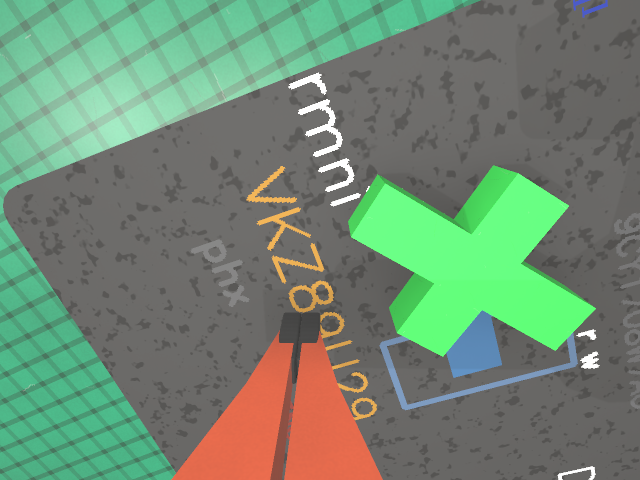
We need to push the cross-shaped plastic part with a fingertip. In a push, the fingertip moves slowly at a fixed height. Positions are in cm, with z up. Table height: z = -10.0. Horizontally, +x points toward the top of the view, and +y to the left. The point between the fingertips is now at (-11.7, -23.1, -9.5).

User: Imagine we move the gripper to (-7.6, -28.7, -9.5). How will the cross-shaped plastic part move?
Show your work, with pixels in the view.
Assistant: The push goes from (302, 323) to (461, 223).
In the view, it goes mostly right.
The center of mass is at (467, 263). Projected to the push's height, it's at (463, 259).
The push's line passes above the center of mass.
Pushing right, above the center of mass, turns it clockwise.
Answer: It slides, and turns clockwise by about 30° (seen from above).

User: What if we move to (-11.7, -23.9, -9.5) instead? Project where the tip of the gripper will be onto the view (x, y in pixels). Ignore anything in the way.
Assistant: (323, 323)
